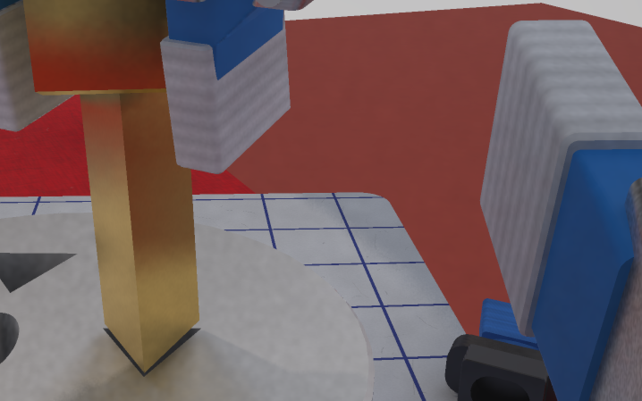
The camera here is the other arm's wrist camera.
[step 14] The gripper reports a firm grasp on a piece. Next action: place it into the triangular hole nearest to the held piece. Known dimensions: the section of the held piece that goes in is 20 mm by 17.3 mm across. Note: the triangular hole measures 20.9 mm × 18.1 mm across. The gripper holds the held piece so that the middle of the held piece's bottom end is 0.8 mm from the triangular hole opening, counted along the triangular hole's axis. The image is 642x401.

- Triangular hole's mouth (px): [149, 343]
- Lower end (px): [149, 339]
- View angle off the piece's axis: 55°
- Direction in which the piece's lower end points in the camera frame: [0.01, 0.92, 0.40]
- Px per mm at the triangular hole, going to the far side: 2.6
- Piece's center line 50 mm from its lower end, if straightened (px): [145, 107]
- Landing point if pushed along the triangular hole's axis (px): [149, 343]
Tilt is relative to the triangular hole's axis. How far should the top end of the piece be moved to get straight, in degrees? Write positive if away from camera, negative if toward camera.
+3°
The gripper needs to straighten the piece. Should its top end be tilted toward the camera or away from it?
away
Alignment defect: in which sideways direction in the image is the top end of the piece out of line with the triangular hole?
Left
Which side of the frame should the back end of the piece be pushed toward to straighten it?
Right
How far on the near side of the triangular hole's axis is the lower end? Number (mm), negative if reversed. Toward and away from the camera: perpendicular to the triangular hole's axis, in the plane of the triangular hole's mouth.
-0.1
